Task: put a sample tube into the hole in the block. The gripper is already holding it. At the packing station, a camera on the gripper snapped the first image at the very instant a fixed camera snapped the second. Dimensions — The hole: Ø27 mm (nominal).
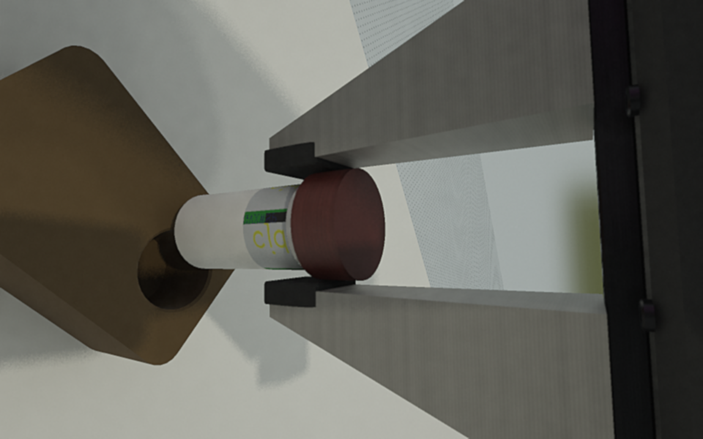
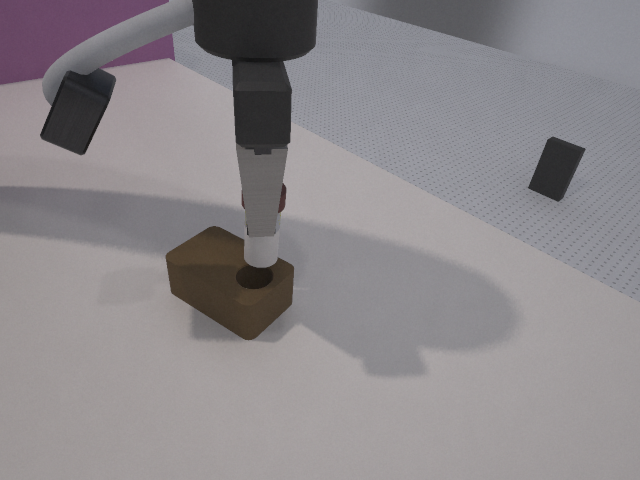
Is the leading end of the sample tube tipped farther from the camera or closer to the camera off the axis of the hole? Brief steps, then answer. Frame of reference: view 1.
Leading end at (204, 231)
50 mm back along its center line: (327, 225)
If it were straight, that would be at (323, 226)
The difference has a component of 3.7 px farther from the camera
At about 2.03 px/mm, that's 3.7 / 2.03 = 1.8 mm
Its back end leans asin(1.8 / 50) = 2° that way, so its leading end points closer to the camera
So: Closer
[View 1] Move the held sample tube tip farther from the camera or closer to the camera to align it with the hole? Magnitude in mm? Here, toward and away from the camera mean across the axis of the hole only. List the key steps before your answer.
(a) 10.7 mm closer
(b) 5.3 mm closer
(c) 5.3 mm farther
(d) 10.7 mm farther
View 1: leading end at (204, 231), hole at (177, 269)
View 2: leading end at (260, 257), hole at (254, 275)
Let g be the gap along the axis, d the offset away from view 1's camera, and s the offset downward in view 1
s ≈ -12.7 mm
In view 1 it looks 7.3 mm out along the axis: 0.58 g + 0.82 d + 0.06 s = 7.3
In view 2 it looks 13.4 mm out along the axis: 0.75 g + 0.02 d - 0.67 s = 13.4
Solving: g = 6.4 mm, d = 5.3 mm
So: b
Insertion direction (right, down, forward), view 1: [-0.85, 0.05, 0.52]
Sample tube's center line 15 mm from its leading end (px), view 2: (261, 242)
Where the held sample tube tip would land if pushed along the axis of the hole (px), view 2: (260, 264)
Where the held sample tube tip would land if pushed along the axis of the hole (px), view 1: (192, 232)
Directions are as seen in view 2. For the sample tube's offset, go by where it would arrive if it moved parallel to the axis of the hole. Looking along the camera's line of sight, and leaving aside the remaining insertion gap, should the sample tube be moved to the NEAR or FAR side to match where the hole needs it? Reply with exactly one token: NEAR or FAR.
NEAR
